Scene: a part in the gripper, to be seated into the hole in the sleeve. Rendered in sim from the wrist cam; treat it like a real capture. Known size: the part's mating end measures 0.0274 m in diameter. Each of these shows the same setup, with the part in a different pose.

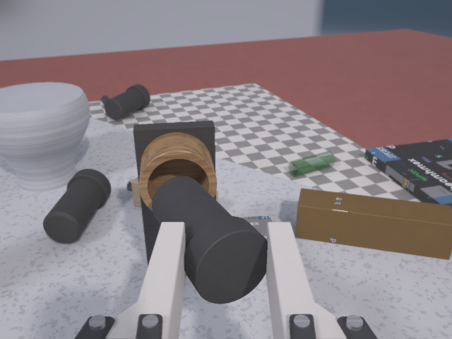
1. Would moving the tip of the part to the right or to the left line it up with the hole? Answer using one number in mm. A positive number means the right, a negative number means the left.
1.5

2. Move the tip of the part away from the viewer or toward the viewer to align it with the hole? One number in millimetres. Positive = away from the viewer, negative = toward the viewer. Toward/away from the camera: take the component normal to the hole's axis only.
-2.6

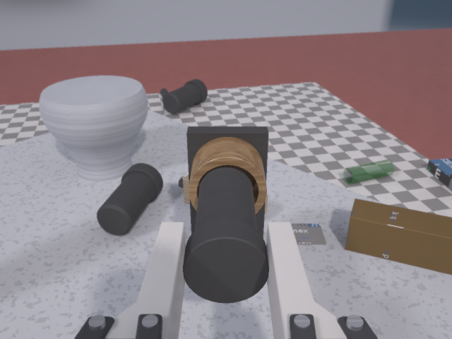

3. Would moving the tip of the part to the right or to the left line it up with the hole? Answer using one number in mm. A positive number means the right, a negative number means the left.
0.9

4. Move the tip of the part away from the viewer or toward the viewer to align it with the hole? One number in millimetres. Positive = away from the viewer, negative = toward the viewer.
2.1

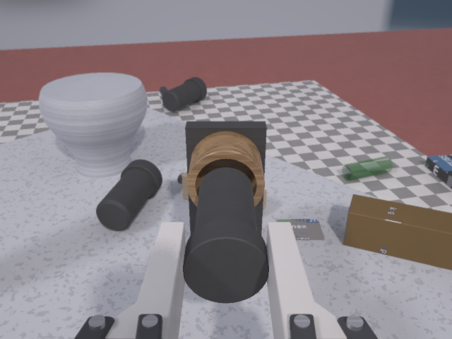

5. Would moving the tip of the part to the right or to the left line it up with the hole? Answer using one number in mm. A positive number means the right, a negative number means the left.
0.0

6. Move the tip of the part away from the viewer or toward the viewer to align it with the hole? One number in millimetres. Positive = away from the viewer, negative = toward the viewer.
0.0

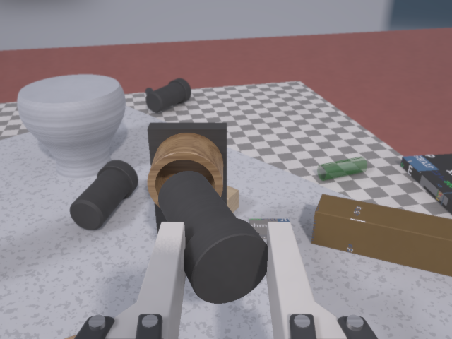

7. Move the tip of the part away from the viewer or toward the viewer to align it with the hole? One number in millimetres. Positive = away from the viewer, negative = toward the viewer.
2.7

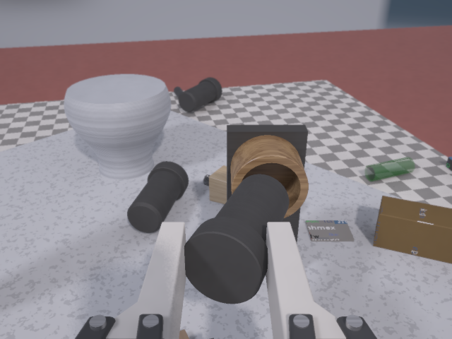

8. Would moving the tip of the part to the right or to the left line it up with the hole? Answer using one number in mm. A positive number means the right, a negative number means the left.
3.9

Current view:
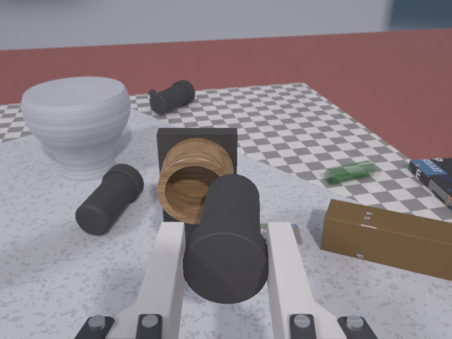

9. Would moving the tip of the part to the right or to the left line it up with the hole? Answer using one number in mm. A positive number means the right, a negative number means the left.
-19.7

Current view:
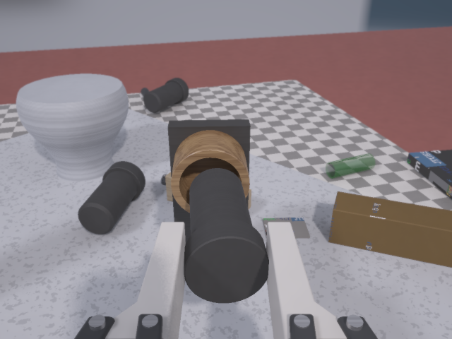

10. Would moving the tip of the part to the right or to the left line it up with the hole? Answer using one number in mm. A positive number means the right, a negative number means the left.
-2.7

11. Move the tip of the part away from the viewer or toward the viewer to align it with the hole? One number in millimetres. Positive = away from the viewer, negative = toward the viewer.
-2.3

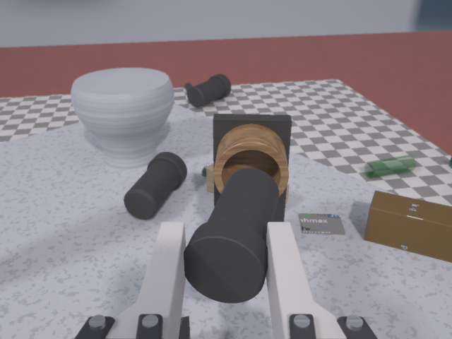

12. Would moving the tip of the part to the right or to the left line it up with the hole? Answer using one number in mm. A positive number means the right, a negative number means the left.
-1.1

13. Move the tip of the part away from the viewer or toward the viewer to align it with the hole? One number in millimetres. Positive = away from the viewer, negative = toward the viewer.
-0.1
